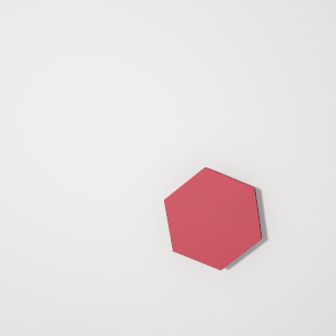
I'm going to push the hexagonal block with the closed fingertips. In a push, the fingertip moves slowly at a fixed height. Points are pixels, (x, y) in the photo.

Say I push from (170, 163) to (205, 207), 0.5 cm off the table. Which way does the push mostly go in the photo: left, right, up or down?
down

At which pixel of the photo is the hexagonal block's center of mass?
(214, 219)

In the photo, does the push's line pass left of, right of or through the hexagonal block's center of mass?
Through it

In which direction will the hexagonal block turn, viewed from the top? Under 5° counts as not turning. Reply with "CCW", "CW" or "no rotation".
no rotation
